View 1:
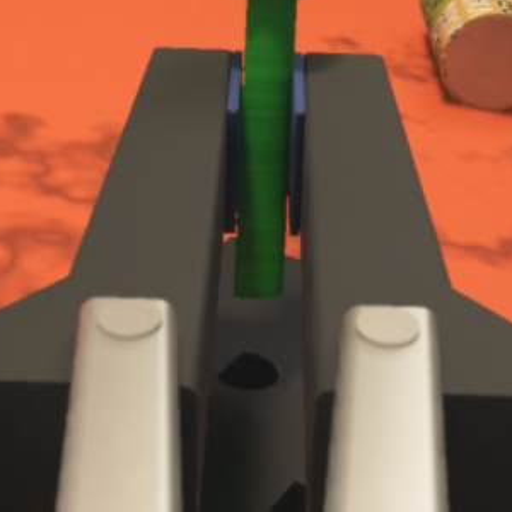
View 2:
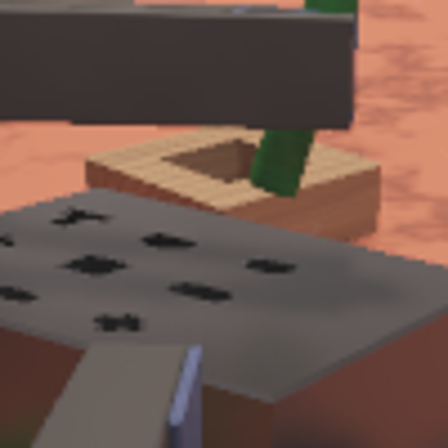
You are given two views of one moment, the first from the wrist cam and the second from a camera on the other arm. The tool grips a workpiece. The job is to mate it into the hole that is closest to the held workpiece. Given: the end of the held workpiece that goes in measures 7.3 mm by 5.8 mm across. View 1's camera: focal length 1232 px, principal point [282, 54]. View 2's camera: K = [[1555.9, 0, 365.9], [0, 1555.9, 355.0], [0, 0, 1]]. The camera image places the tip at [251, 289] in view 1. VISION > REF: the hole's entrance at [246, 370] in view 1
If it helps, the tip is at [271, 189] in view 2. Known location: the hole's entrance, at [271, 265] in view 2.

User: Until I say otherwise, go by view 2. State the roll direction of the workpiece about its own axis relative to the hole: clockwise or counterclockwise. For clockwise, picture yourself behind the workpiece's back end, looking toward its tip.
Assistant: counterclockwise
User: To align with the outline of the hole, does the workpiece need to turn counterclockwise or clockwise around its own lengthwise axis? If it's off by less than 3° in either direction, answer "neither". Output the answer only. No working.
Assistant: clockwise
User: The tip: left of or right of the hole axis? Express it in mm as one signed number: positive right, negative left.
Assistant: -0.6
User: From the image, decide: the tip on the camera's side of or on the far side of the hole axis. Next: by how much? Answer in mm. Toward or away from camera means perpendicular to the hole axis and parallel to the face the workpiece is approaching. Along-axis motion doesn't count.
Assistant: 0.5 mm to the far side
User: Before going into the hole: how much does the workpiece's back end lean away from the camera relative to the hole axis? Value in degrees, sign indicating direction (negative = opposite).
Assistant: 2.5
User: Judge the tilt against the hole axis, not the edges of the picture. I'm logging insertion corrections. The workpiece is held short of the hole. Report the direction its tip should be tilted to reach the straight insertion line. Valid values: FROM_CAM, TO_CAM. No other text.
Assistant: FROM_CAM
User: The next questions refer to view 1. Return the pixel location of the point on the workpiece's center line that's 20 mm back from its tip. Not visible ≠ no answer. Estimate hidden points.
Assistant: [259, 119]
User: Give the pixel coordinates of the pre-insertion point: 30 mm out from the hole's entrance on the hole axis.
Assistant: [273, 140]
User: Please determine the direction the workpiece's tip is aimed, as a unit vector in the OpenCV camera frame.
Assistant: [-0.05, 1.00, 0.09]
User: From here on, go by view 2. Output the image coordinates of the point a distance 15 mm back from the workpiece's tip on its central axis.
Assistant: [303, 89]
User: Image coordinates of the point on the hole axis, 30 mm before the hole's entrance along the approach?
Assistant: [283, 59]
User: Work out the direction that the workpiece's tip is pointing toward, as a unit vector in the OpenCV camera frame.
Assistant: [-0.32, 0.91, 0.27]
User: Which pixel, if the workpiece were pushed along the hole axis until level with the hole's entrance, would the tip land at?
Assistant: [267, 263]
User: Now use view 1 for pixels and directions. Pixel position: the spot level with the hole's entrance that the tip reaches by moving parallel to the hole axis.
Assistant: [242, 372]
